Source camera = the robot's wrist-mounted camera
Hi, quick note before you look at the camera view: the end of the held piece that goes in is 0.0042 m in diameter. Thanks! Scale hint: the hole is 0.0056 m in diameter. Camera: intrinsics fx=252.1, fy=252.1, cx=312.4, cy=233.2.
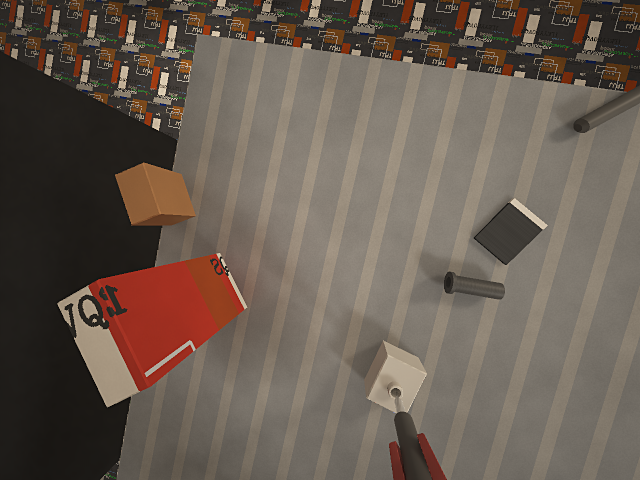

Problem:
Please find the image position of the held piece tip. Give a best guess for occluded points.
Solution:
x=396, y=396
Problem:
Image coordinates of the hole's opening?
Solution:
x=395, y=393
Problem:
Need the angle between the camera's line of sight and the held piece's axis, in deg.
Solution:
26.3
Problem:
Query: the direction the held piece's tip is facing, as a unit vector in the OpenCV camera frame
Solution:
[0.18, 0.11, 0.98]
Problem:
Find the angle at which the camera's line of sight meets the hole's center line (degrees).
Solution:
34.4
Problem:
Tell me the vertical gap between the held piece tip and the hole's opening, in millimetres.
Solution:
2
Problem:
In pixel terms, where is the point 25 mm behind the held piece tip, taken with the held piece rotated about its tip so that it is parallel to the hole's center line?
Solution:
x=407, y=432
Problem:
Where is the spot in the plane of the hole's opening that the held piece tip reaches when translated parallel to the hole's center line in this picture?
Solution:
x=396, y=393
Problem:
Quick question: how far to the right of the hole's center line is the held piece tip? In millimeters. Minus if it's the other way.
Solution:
0
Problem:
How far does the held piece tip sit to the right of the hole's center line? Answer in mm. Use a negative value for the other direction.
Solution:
0
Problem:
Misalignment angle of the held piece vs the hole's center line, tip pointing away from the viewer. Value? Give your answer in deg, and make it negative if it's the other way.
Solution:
8.6
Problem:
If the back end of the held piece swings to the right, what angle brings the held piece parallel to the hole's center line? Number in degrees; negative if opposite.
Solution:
0.5
